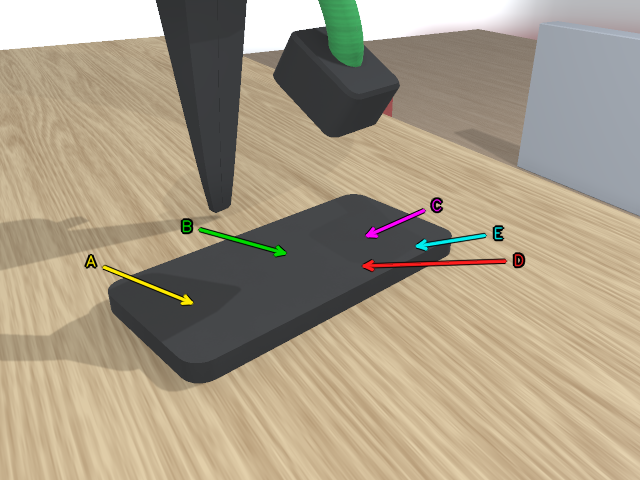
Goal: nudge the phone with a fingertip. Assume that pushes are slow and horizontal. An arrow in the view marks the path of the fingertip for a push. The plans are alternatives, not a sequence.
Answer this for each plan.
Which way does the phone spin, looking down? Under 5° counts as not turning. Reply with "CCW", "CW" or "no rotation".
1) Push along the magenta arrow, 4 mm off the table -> no rotation
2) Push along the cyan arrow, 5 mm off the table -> no rotation
